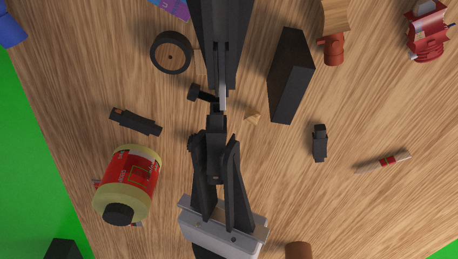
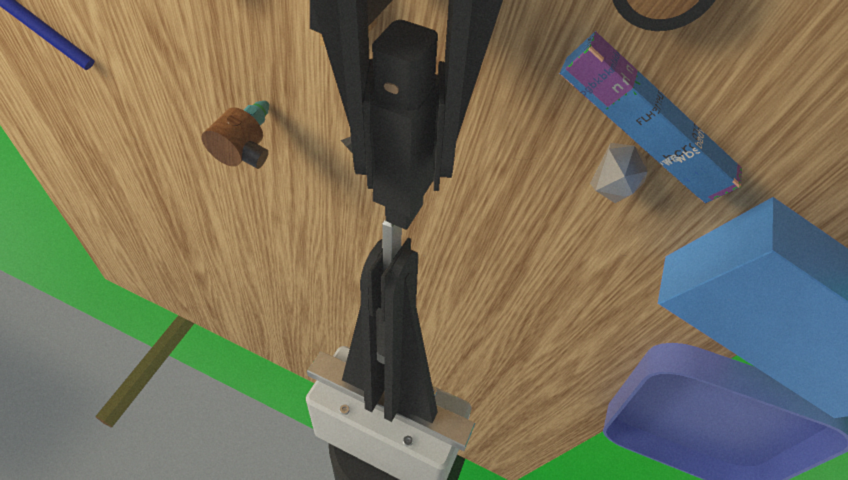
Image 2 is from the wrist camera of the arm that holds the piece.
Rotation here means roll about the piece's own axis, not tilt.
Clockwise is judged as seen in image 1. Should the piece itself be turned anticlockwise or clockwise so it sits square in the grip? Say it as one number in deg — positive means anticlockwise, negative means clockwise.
-25.6

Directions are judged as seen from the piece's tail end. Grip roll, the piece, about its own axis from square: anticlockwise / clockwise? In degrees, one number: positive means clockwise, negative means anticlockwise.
+25.6
